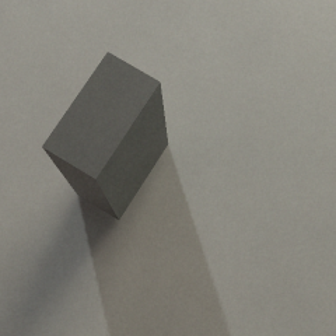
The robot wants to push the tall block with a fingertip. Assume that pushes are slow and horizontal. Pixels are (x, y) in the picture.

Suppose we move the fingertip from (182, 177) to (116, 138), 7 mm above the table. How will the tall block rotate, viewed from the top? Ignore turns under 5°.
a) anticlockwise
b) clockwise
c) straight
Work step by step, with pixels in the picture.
In the picture, it goes mostly left.
The center of mass is at (114, 145). Projected to the push's height, it's at (122, 166).
The push's line passes above the center of mass.
Pushing left, above the center of mass, turns it counterclockwise.
Answer: a
